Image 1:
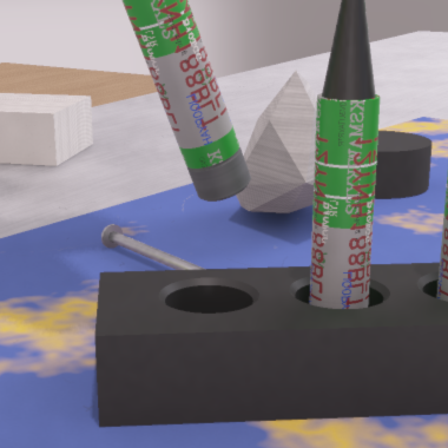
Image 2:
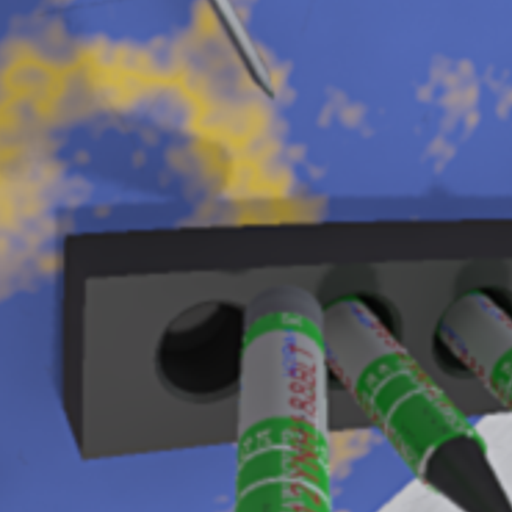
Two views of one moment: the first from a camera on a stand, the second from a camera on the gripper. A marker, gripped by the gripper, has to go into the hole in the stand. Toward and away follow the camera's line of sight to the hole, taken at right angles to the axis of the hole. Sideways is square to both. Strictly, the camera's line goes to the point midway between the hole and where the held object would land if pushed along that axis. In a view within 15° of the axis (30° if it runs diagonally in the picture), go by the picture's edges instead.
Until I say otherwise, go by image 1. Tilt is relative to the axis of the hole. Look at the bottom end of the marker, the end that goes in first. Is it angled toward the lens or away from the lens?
away
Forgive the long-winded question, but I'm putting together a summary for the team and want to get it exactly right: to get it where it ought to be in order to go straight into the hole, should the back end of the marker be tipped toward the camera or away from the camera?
Away
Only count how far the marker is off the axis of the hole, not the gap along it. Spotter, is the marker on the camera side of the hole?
No
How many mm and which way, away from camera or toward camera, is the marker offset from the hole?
21 mm away from the camera.
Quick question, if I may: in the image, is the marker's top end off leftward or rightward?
It is off 19° leftward.
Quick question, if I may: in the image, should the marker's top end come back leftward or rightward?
It should come back 19° rightward.
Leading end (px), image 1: (225, 189)
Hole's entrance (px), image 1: (209, 294)
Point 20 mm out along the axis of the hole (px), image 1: (208, 220)
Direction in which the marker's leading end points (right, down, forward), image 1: [0.34, 0.83, 0.45]
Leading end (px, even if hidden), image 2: (283, 315)
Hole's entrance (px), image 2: (211, 353)
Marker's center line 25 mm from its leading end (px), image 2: (283, 392)
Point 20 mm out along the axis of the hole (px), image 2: (240, 399)
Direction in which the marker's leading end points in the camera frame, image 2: [-0.03, -0.66, 0.75]
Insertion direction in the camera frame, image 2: [-0.38, -0.57, 0.73]
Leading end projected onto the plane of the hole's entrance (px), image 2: (246, 268)
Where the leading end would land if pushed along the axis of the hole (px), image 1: (225, 268)
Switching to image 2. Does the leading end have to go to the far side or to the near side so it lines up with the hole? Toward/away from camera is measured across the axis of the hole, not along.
Far side
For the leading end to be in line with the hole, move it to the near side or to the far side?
Far side
